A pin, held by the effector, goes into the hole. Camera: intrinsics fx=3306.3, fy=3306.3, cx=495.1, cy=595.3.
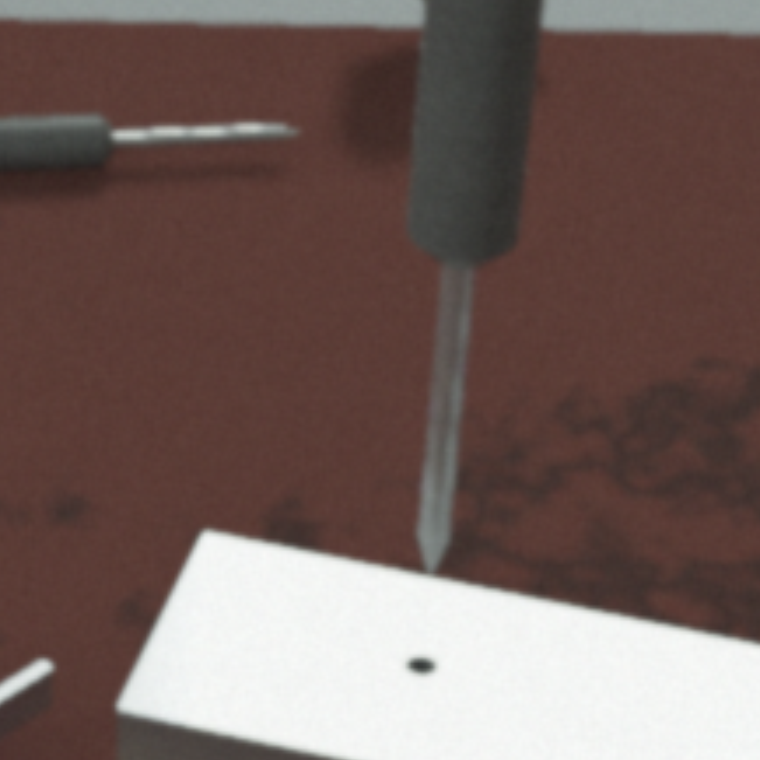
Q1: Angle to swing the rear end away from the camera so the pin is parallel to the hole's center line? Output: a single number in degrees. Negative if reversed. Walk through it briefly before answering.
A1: Leading end at [430, 572]
30 mm back along its center line: [461, 243]
If it were straight, that would be at [460, 244]
The difference has a component of 0.5 px away from the camera
At about 7.42 px/mm, that's 0.5 / 7.42 = 0.1 mm
Its rear end leans asin(0.1 / 30) = 0° that way
Final answer: 0
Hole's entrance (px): [421, 665]
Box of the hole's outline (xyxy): [403, 654, 439, 677]
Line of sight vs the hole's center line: 51°
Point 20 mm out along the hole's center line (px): [440, 461]
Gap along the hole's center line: 9.2 mm
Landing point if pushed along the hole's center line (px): [422, 664]
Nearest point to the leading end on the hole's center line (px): [429, 573]
